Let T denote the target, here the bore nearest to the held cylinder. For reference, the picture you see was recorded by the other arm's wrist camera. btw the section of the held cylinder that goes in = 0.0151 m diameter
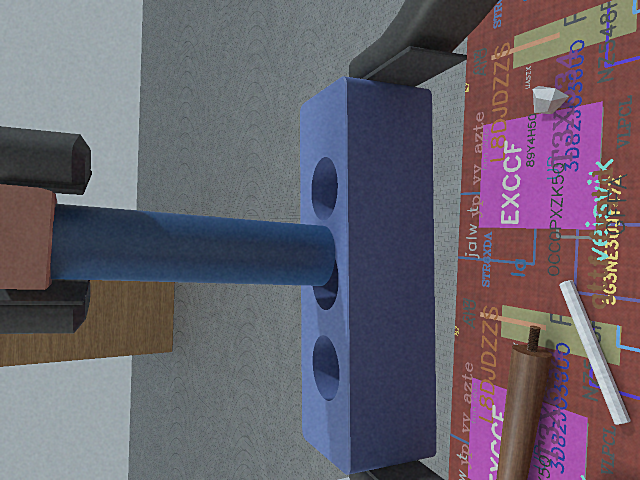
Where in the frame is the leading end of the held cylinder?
(321, 255)
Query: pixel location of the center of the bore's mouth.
(324, 277)
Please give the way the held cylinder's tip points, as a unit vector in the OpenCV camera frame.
[0.90, 0.06, 0.43]
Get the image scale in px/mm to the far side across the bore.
1.7
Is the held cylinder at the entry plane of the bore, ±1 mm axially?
yes
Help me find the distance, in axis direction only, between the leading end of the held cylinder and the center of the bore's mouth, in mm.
0.7 mm
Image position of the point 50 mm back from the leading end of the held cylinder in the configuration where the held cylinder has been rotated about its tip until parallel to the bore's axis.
(104, 258)
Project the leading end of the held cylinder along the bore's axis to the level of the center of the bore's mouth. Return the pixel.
(323, 255)
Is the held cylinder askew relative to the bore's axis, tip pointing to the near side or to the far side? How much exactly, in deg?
far side, 1.7°
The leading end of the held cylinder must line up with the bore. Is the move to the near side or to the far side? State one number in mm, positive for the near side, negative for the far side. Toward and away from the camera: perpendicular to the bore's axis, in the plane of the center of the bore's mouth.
0.2
